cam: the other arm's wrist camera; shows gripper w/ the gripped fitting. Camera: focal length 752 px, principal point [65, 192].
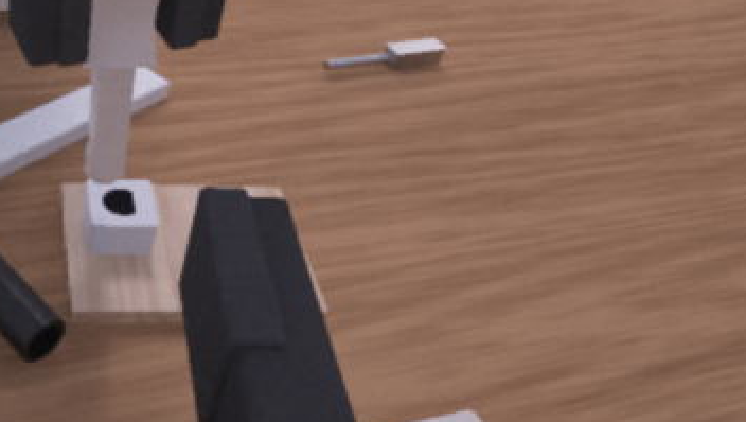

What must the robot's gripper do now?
Tilt the gripped fitting's upper end 2.2° right and 9.2° away from the camera, pivoting on its tip. Move the gripped fitting 7.0 mm right and 2.9 mm away from the camera. Then push it straight in.
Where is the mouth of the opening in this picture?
[122, 201]
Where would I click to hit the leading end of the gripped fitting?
[104, 170]
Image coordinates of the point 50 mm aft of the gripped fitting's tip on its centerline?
[114, 40]
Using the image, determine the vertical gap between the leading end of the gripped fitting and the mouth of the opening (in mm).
14.0 mm
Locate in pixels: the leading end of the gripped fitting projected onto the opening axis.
[128, 168]
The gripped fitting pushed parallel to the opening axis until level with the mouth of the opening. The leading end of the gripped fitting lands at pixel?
[99, 204]
